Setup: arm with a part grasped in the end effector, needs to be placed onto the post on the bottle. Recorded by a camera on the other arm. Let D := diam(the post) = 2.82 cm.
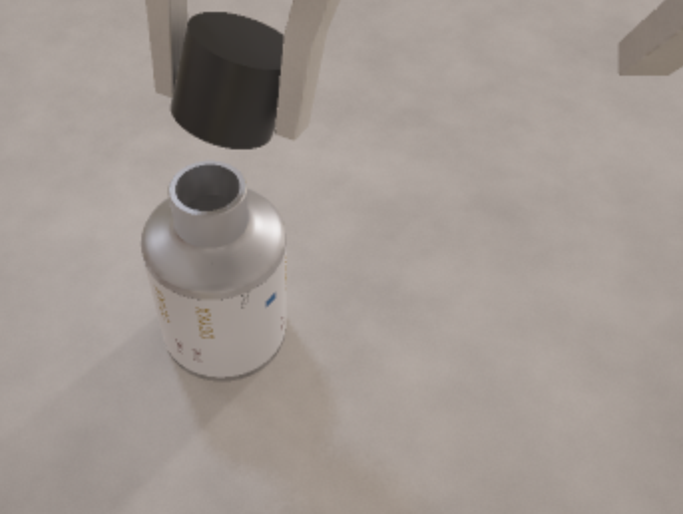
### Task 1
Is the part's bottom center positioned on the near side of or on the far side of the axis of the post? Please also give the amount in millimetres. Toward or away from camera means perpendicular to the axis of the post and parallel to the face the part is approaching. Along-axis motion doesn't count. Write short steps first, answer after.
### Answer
Bottom at [222, 119], post at [207, 187]
Gap along the axis ≈ 29.6 mm
Pushed straight on, it lands at [228, 187]
Its miss has a component of 2.5 px to the near side
Scale that way ≈ 2.03 px/mm
Offset = 2.5 / 2.03 = 1.2 mm
Answer: Near side, 1.2 mm
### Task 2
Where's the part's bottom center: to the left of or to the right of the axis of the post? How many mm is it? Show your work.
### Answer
Bottom at [222, 119], post at [207, 187]
Gap along the axis ≈ 29.6 mm
Pushed straight on, it lands at [228, 187]
Its miss has a component of 20.4 px right
Scale that way ≈ 2.83 px/mm
Offset = 20.4 / 2.83 = 7.2 mm
Answer: Right, 7.2 mm
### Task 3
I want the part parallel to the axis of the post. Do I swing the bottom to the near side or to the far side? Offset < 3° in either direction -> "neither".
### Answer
Far side
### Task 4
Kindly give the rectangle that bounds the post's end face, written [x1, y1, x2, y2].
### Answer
[169, 160, 245, 215]
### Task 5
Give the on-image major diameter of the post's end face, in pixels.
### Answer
76 px
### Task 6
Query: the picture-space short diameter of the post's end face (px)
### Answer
54 px
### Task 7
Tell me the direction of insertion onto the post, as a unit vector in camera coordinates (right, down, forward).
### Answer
[0.05, 0.54, 0.84]
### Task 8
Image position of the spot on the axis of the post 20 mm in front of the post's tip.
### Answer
[202, 142]
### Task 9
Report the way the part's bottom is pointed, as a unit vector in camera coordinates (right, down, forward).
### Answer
[-0.26, 0.66, 0.70]
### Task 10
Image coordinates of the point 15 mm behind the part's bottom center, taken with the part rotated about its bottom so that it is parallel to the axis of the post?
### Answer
[218, 78]
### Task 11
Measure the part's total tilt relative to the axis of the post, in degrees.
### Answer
21°
